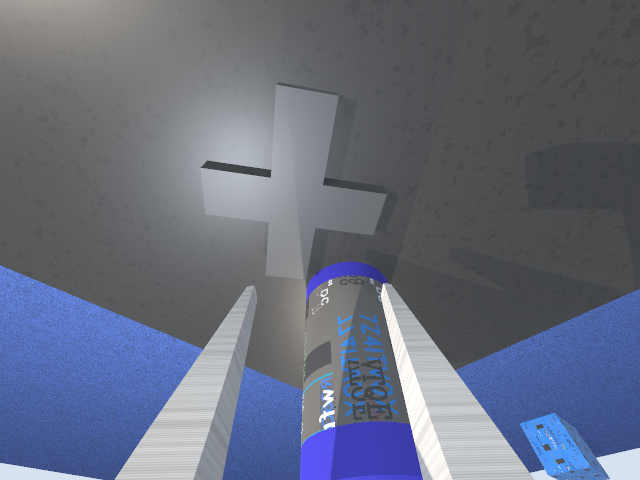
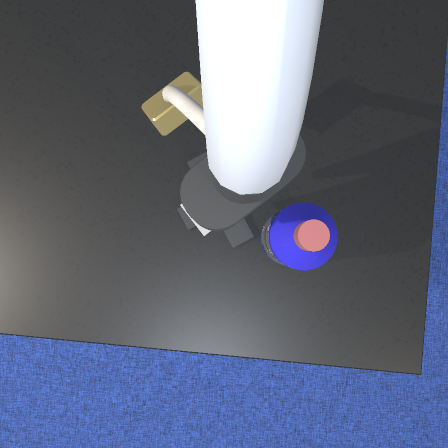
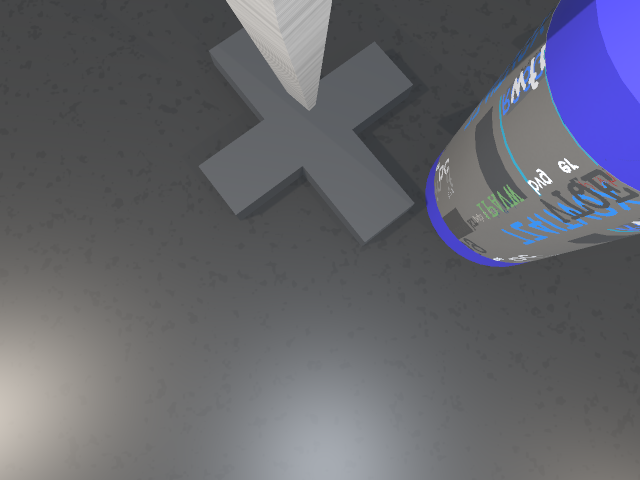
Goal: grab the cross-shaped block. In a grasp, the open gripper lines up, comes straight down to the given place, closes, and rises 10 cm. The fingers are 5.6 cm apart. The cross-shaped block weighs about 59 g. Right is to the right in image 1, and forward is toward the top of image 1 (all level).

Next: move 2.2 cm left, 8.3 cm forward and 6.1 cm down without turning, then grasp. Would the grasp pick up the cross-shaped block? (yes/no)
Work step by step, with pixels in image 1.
Open fingertips: (206, 61) and (331, 59)
Their height above the table: 0.7 cm
Way in: clear.
Between the pads: nothing. They close 0.4 cm to the side of it.
Answer: no
